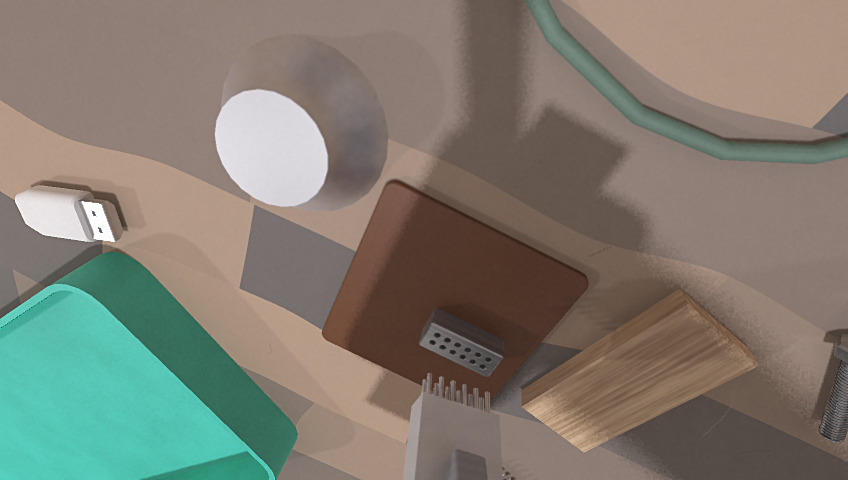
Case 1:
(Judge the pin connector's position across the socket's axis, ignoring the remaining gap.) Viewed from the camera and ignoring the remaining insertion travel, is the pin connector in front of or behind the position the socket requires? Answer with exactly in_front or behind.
in_front

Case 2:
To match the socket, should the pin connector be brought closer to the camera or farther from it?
Farther

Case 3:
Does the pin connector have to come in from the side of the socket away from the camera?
No

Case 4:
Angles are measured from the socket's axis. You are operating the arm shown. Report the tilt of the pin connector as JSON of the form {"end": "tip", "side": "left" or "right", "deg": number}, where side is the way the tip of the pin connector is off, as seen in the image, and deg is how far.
{"end": "tip", "side": "left", "deg": 6}

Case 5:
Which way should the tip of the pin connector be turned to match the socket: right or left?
Right

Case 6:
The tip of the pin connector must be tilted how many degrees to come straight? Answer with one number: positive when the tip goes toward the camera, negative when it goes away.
-9°

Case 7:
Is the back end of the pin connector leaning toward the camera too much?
No

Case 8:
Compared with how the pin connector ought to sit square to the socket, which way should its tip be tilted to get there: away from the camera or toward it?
Away from the camera
